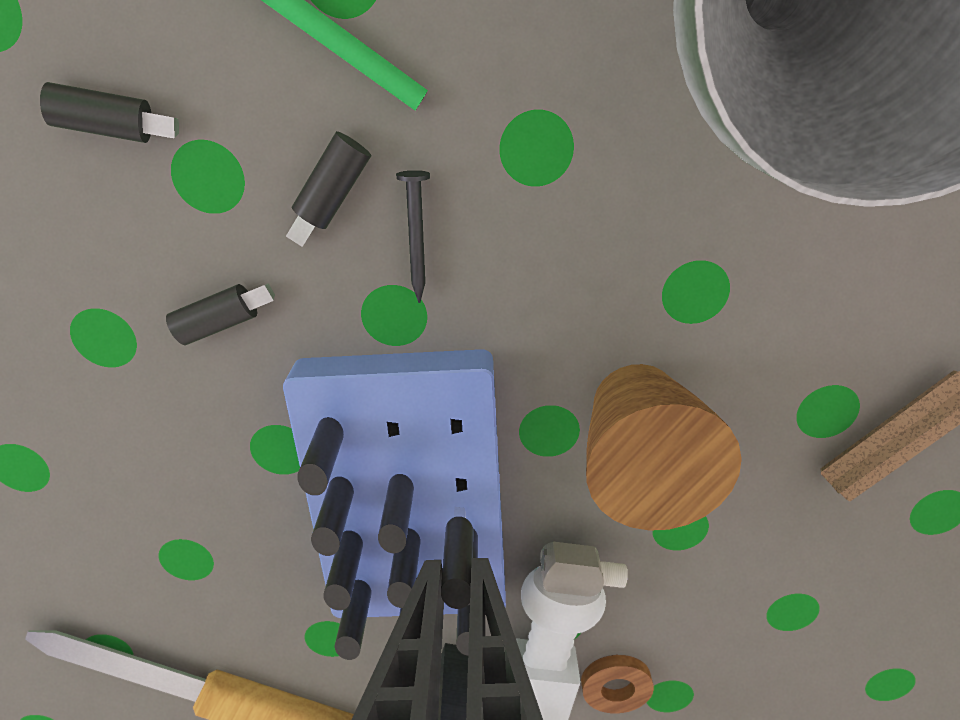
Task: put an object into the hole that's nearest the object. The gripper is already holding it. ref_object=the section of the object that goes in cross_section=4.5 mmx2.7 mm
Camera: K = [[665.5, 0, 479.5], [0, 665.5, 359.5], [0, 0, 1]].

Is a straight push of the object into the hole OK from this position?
Yes. It's lined up and straight, so push it straight in.
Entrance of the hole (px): (461, 484)
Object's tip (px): (460, 512)
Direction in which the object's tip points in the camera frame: [0.00, -0.45, 0.89]
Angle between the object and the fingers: 0 degrees
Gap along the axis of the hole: 11.8 mm
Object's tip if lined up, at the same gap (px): (460, 512)
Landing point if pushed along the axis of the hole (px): (461, 484)
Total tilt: 0 degrees
